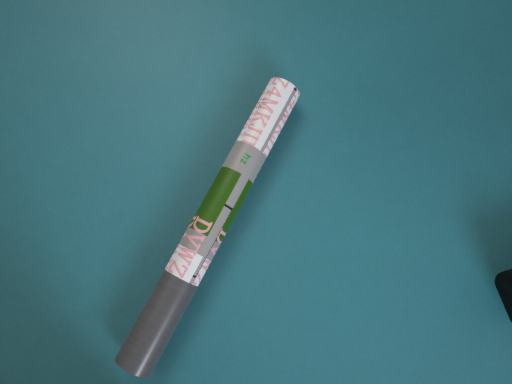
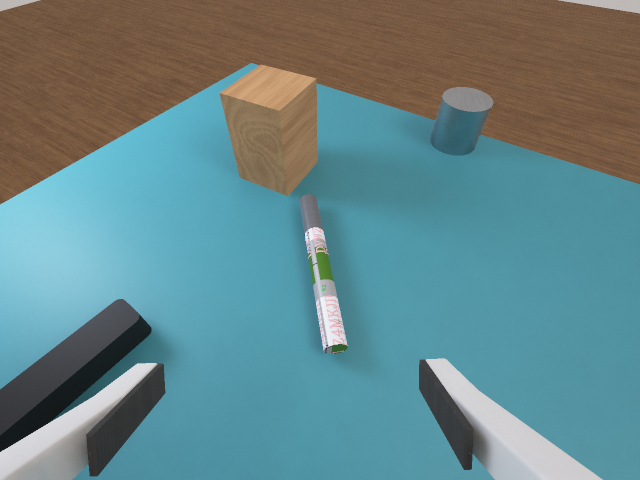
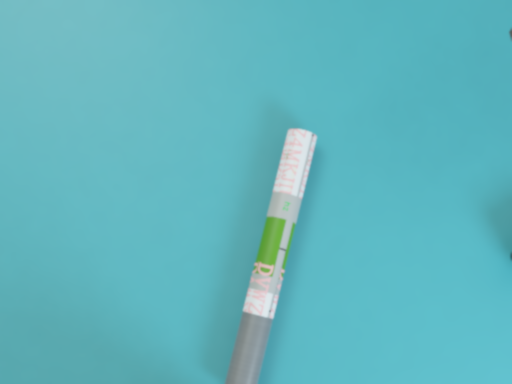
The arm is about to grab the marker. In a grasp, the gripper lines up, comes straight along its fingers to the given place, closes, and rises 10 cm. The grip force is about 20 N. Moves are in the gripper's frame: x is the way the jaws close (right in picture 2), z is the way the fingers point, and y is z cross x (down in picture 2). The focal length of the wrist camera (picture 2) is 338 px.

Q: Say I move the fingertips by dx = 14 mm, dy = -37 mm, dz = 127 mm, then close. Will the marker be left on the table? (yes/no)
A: yes

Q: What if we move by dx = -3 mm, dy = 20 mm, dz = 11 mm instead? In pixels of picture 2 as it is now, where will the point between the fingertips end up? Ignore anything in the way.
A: [286, 410]

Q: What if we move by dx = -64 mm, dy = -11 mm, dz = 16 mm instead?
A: [136, 333]

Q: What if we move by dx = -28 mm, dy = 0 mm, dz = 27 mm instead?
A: [234, 347]

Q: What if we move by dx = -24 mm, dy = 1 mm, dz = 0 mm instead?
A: [227, 378]
